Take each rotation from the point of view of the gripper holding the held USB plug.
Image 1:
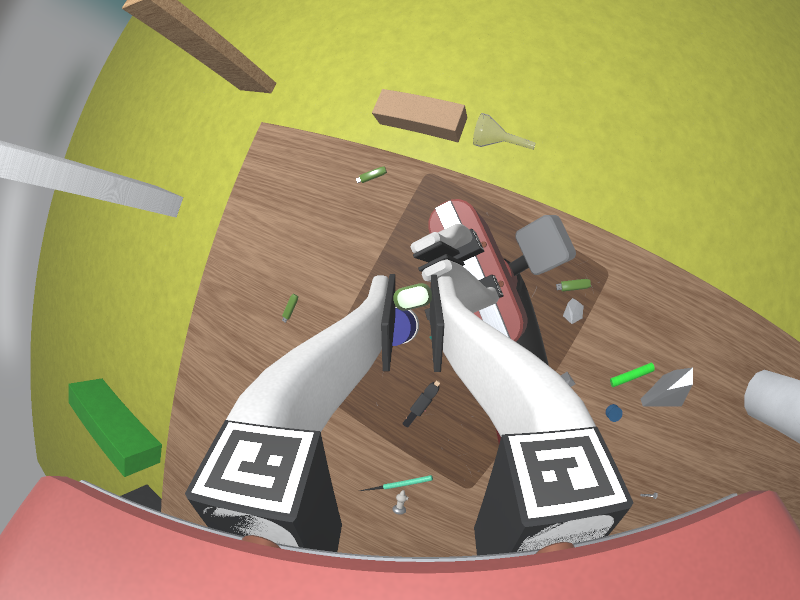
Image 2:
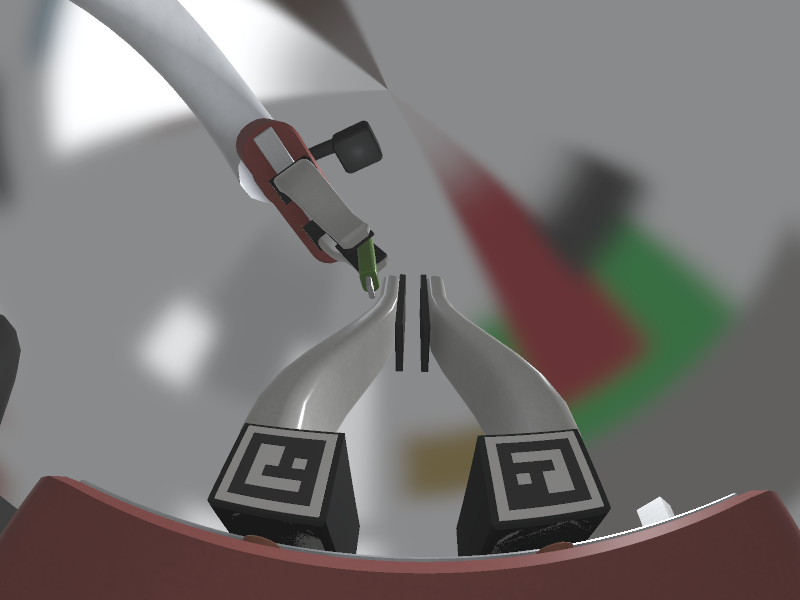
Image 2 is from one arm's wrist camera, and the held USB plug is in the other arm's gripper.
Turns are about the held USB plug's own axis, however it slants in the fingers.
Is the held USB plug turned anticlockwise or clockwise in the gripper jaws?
Anticlockwise

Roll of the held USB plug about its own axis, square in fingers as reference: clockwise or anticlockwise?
Anticlockwise
